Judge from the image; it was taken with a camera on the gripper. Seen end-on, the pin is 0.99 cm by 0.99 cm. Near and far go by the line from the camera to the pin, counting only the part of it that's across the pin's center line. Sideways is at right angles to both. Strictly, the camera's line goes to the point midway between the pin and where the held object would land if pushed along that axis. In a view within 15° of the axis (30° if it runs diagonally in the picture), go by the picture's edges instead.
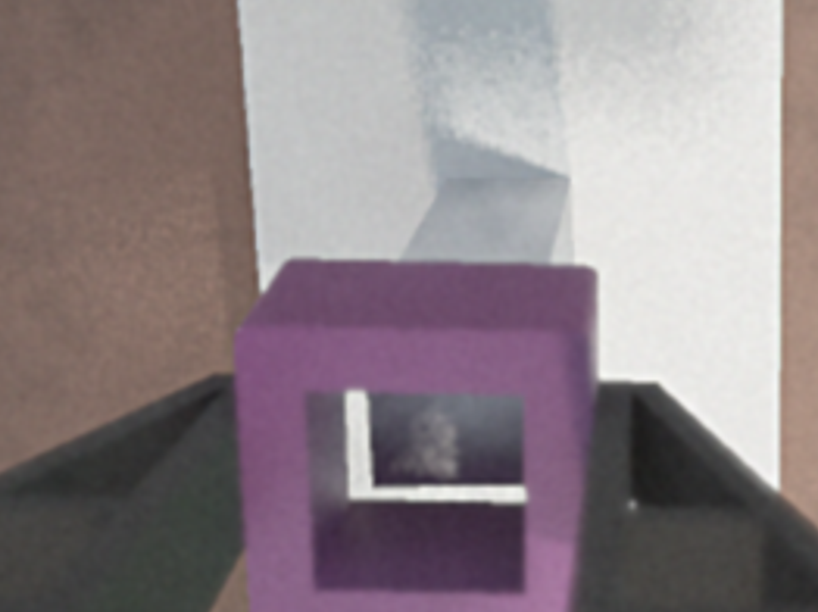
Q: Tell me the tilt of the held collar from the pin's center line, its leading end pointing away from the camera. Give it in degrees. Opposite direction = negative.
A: -3

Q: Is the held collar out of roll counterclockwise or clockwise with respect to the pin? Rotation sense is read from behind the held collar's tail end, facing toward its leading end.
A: clockwise

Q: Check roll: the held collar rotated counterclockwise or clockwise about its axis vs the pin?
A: clockwise

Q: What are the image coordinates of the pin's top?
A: (452, 405)

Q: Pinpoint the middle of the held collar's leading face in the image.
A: (443, 410)

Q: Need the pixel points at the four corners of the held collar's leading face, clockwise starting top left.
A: (279, 256), (600, 263), (598, 555), (294, 549)

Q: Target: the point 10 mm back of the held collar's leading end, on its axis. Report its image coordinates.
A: (423, 475)

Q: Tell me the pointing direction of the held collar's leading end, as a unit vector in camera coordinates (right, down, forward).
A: [-0.02, -0.36, 0.93]

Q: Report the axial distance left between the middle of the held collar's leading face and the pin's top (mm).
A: 1.8

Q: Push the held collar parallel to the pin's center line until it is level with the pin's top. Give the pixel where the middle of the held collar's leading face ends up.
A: (446, 401)
